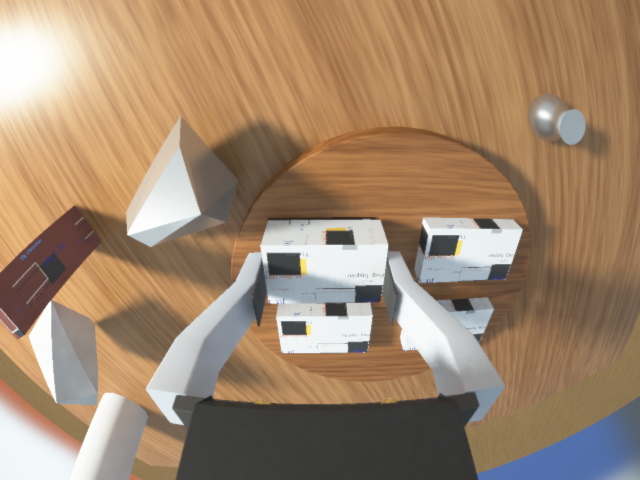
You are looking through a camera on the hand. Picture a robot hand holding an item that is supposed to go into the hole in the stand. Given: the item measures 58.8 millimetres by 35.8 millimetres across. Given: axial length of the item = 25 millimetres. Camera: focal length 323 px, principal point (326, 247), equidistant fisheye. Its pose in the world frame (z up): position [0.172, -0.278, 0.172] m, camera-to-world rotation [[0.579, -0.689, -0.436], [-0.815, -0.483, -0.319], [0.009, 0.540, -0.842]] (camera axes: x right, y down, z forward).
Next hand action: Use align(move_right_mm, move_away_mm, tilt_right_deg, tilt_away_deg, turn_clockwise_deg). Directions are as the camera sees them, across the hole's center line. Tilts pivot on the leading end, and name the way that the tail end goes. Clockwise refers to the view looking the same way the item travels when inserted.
align(-0.4, 0.2, 0, 0, 0)
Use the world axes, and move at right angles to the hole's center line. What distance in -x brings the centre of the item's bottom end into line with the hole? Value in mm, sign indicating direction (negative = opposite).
0.4
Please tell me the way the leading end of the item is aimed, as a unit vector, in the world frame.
[0.00, 0.00, -1.00]
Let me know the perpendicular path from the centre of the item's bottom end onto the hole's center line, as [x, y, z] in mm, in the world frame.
[-0.4, 0.2, 0.0]
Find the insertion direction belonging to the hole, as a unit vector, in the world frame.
[0.00, 0.00, -1.00]
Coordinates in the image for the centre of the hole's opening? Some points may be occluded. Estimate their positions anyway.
(323, 246)
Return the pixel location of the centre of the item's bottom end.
(324, 248)
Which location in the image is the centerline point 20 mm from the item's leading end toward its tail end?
(324, 270)
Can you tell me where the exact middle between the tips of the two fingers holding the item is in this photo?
(324, 267)
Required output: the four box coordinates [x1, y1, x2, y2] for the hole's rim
[267, 217, 379, 273]
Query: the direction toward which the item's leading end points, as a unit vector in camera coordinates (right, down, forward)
[-0.01, -0.54, 0.84]
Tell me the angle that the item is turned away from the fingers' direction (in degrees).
0°
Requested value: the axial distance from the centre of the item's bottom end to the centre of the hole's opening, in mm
2.5 mm
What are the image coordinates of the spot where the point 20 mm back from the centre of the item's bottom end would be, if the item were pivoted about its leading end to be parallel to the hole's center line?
(324, 270)
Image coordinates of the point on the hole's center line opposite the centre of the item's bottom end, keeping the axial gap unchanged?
(323, 249)
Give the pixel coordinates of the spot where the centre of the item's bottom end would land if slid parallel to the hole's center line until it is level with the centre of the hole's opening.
(324, 246)
